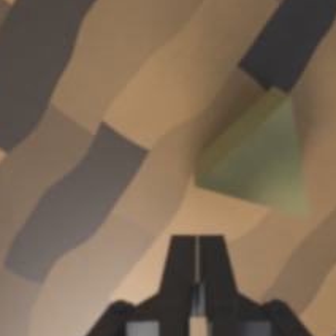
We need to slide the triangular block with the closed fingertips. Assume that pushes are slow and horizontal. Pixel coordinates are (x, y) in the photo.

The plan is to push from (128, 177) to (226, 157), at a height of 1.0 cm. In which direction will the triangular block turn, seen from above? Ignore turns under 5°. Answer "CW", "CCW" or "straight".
straight
